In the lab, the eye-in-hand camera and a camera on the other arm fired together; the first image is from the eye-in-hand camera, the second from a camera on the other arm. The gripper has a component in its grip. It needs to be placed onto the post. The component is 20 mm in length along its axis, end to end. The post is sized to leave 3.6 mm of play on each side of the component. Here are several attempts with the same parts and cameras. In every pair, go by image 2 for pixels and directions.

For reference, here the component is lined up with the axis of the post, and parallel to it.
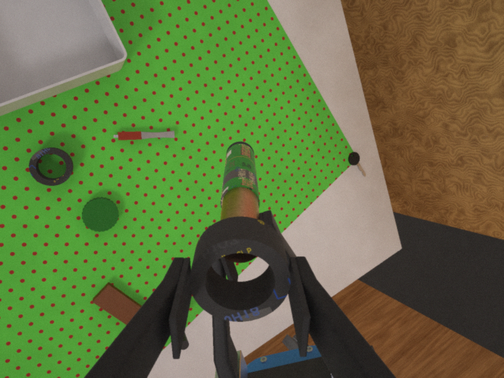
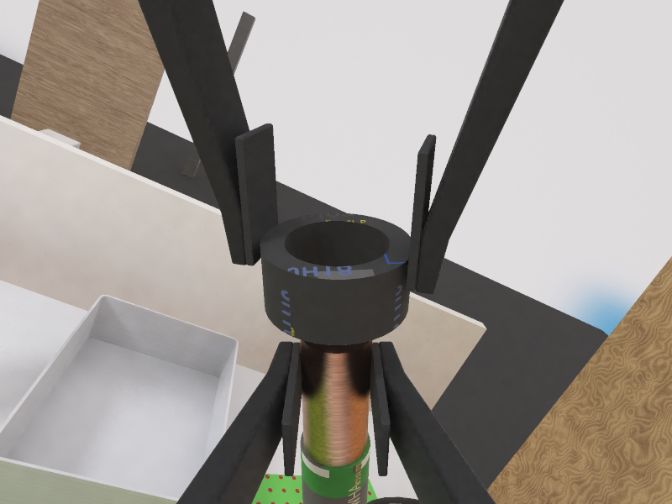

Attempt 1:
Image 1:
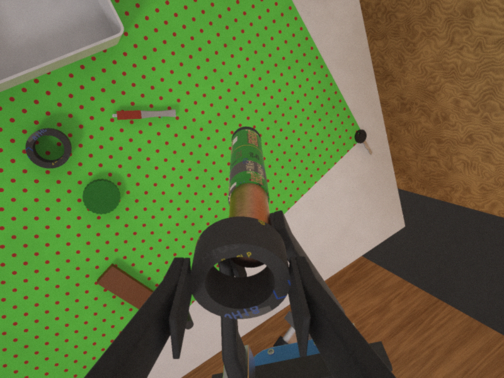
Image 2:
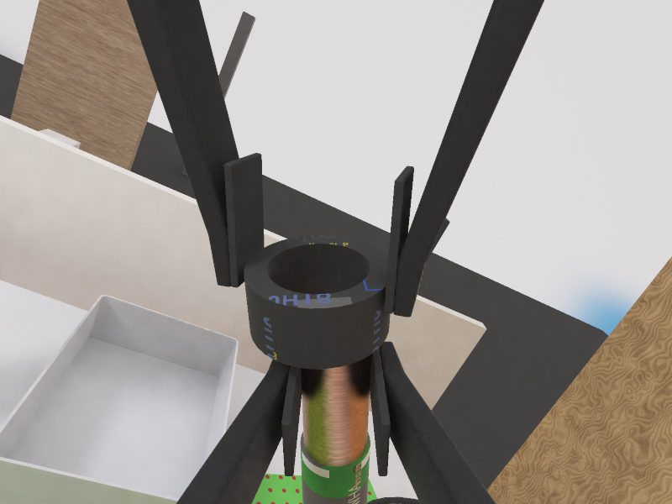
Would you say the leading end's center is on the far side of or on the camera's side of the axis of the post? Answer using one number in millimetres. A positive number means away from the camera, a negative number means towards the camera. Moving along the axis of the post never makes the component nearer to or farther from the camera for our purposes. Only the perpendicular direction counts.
0.9
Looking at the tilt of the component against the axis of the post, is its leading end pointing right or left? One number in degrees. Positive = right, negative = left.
1
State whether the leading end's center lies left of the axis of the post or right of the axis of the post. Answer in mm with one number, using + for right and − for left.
-5.1
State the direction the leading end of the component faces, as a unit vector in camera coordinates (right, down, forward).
[0.00, 0.89, 0.46]

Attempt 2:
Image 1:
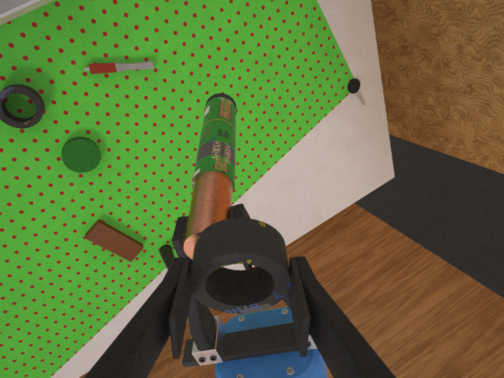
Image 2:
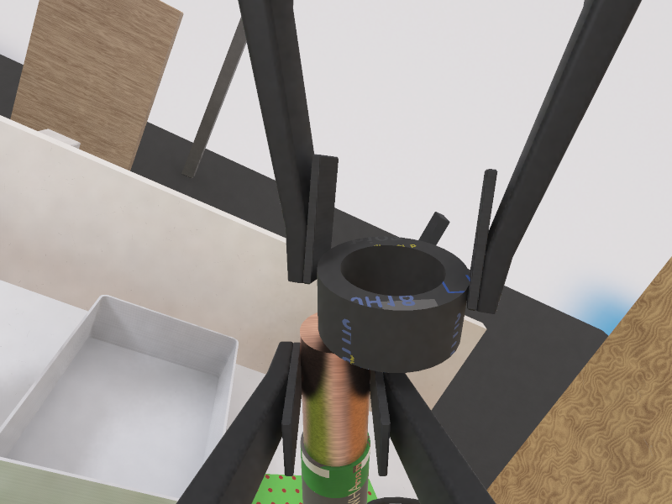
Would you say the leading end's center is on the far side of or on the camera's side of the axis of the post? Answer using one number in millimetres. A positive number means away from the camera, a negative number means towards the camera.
-1.0
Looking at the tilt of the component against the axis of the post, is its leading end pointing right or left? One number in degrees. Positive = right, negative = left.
0
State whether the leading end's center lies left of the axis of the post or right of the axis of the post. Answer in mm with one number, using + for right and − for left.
16.1
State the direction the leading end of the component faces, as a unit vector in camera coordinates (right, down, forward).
[-0.01, 0.89, 0.45]

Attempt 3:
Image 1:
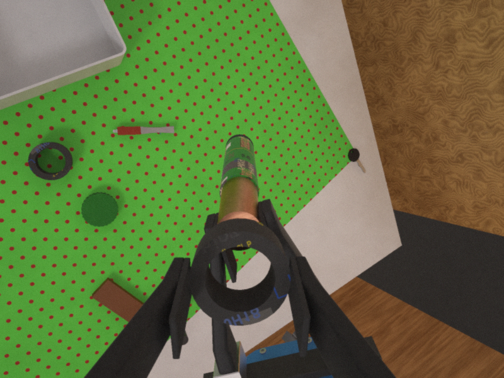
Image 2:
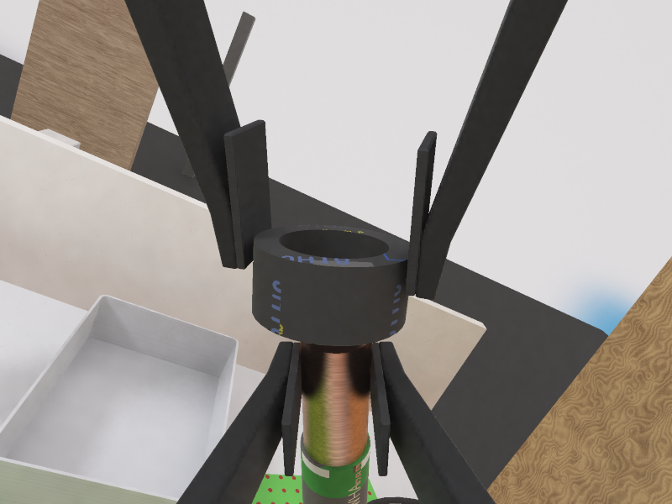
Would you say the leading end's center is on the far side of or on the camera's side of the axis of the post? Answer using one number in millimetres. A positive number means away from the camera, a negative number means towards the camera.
-8.6
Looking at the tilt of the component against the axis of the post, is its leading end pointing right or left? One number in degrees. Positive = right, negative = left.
-4
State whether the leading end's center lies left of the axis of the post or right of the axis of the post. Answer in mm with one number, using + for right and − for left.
-2.2
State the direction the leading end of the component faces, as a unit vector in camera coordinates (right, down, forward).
[-0.07, 0.96, 0.27]
